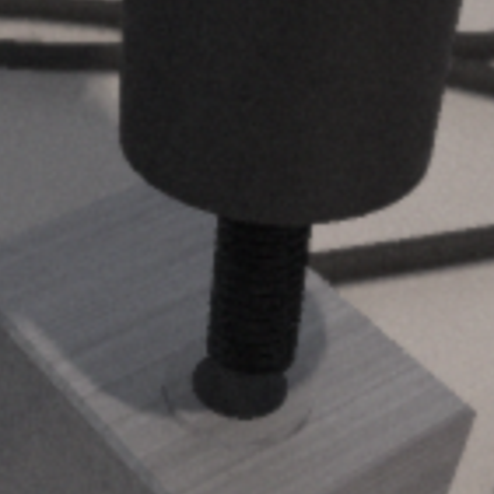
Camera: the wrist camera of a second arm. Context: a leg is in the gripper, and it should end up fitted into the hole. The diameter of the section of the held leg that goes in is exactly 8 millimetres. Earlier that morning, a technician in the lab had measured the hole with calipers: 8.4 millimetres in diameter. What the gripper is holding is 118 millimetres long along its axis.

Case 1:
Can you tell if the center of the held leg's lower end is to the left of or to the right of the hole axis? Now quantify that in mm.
Right, 0.5 mm
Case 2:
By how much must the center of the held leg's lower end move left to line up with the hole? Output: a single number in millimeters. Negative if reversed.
+0.5
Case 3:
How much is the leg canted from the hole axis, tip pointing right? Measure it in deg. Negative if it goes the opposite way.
+3
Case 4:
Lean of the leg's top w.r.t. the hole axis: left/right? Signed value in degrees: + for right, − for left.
-3
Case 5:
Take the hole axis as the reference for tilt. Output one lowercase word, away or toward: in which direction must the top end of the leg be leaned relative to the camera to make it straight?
toward
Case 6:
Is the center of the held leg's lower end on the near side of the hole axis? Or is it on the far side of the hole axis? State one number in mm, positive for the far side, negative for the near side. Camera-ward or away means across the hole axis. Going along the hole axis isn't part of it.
+2.6
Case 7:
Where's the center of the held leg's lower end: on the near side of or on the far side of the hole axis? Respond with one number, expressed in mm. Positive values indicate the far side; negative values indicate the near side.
+2.6
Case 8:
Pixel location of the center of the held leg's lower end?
(250, 353)
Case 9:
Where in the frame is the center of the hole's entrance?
(239, 383)
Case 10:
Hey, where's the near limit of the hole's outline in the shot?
(233, 419)
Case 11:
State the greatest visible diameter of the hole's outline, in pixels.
97 px
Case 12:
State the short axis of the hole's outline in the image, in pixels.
69 px
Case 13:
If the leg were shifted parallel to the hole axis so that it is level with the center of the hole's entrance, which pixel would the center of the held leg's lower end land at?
(248, 363)
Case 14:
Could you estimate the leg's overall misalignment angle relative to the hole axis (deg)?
6°
